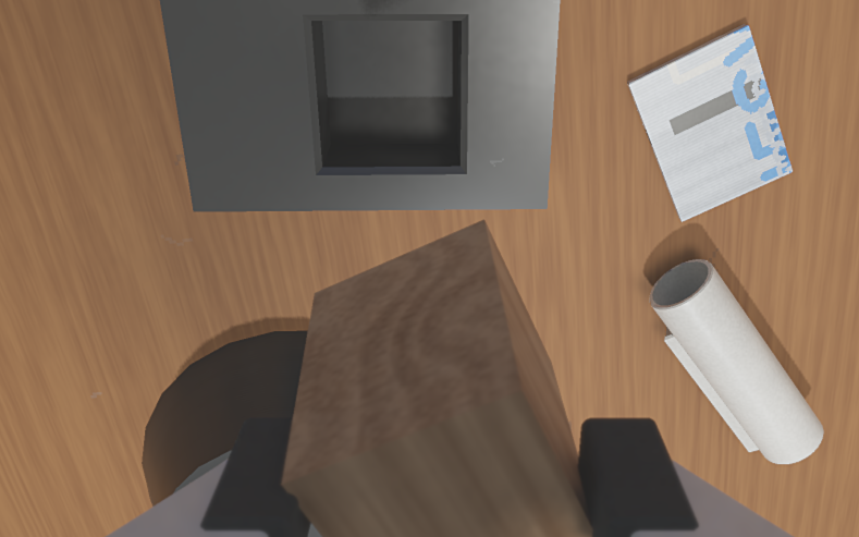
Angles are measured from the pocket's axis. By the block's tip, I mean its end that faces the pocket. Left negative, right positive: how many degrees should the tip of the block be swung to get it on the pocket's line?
2°
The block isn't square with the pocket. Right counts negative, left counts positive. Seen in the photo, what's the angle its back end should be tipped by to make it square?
2°
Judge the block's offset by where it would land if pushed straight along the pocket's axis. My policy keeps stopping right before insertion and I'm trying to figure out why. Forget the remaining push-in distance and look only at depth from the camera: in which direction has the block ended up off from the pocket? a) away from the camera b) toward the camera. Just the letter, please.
a
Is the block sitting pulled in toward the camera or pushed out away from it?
Pushed out away from the camera, 11 mm.
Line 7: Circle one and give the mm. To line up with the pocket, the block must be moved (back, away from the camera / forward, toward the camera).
Forward, toward the camera, 11 mm
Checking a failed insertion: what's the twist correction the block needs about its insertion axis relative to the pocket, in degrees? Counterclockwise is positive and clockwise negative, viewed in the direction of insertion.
-24°
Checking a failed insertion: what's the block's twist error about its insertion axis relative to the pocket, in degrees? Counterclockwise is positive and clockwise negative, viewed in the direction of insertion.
24°
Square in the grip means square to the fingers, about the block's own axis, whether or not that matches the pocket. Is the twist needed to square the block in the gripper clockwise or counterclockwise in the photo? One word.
clockwise
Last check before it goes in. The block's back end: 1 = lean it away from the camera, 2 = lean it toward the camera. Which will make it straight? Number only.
2
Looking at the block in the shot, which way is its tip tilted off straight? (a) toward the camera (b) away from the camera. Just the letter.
a
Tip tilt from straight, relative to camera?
3° toward the camera.
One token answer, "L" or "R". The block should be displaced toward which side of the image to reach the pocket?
L
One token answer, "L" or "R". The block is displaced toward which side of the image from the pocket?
R
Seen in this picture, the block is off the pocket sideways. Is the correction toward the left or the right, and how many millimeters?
Toward the left, 9 mm
